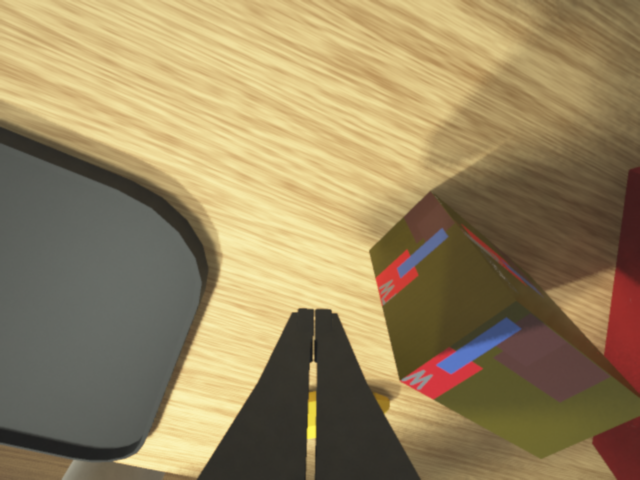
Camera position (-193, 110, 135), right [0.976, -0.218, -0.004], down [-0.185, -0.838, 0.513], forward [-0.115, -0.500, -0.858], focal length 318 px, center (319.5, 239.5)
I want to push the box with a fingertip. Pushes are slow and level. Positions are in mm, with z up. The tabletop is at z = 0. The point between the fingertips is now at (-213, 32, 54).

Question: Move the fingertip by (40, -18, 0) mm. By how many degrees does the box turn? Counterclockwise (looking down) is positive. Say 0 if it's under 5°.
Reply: 0

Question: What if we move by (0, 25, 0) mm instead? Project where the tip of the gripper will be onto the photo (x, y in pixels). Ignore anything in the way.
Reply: (296, 261)

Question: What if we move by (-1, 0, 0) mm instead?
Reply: (313, 319)

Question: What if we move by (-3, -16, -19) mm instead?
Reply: (318, 314)

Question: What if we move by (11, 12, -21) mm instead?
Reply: (337, 252)

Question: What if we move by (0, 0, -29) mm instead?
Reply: (315, 269)

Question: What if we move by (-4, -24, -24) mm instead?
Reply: (318, 319)
